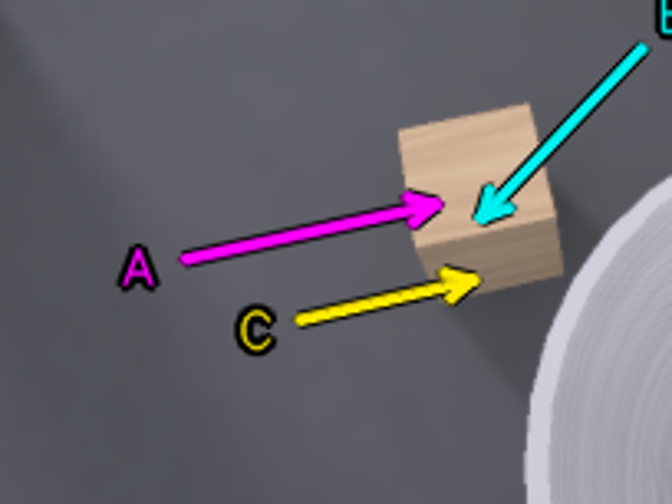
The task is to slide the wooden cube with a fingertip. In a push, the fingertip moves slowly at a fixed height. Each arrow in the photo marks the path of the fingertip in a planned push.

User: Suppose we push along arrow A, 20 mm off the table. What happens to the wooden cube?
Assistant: It slides along with almost no turn.
